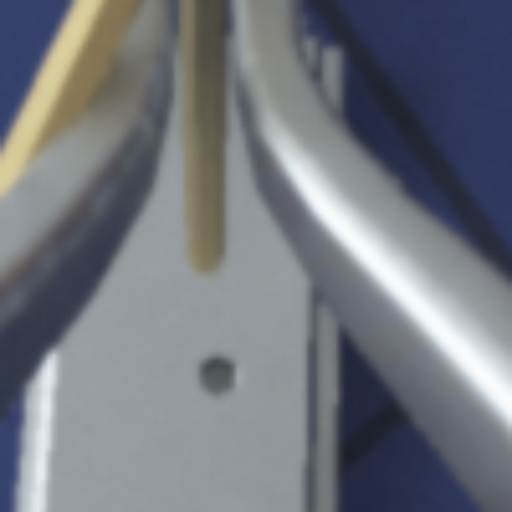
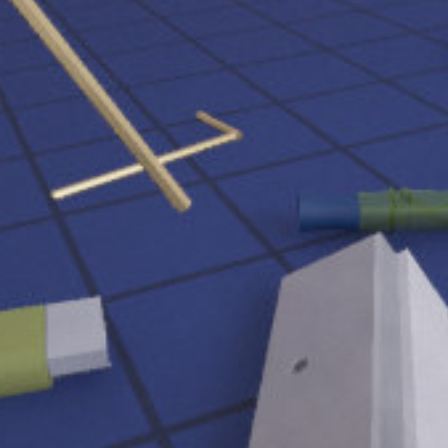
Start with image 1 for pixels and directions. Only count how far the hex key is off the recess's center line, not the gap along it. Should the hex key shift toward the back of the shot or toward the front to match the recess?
Toward the back
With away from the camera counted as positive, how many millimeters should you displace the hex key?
1.3 mm
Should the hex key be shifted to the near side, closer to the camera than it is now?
No
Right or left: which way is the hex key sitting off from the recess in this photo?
left
